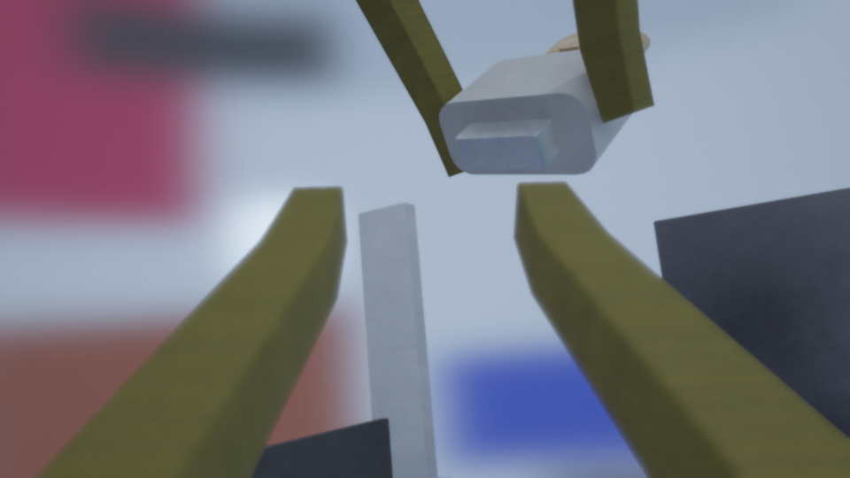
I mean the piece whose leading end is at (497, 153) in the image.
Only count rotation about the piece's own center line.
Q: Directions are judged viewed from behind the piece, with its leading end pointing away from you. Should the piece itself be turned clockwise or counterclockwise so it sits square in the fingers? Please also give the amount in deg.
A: 16° clockwise
